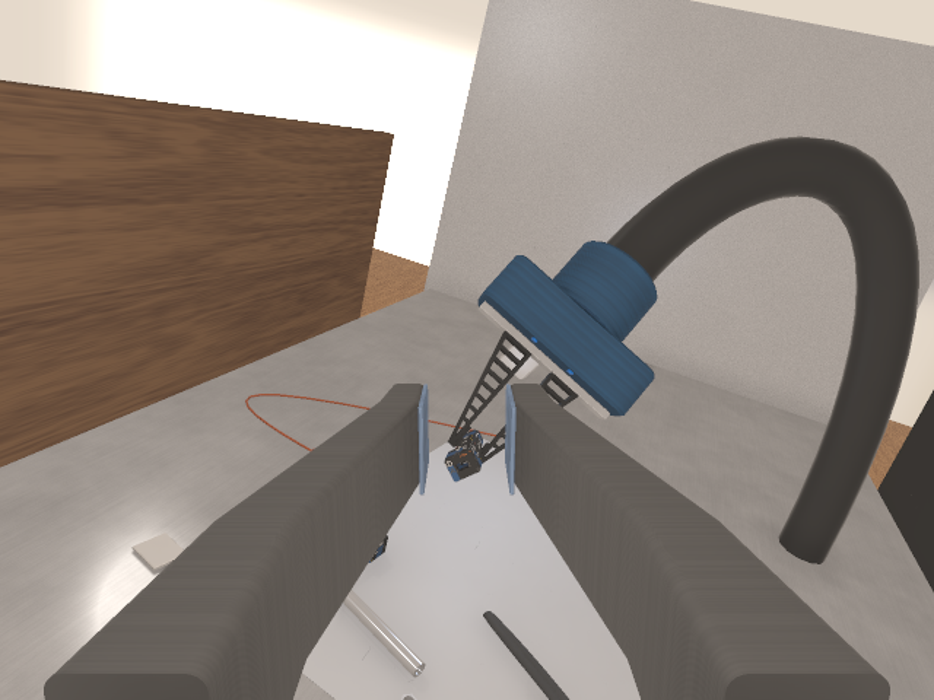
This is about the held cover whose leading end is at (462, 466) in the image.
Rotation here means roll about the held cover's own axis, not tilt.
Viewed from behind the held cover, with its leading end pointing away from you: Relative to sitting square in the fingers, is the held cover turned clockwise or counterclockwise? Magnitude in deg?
counterclockwise, 22°
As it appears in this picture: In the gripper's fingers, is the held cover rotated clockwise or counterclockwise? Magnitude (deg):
clockwise, 22°
